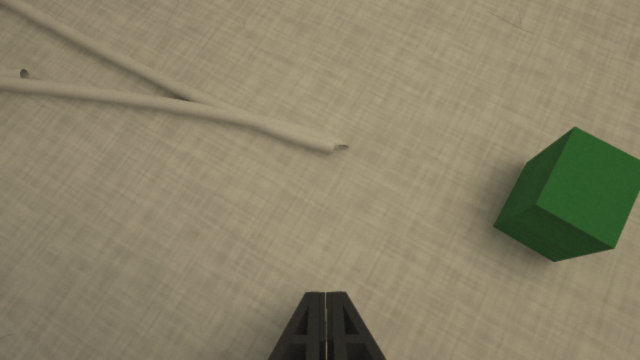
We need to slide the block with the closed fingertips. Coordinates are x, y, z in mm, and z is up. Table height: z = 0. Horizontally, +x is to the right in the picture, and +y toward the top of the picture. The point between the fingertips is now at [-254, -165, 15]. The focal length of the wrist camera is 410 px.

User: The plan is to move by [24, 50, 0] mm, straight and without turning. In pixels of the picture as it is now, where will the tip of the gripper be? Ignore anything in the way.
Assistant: [398, 149]

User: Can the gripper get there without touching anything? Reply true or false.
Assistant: true
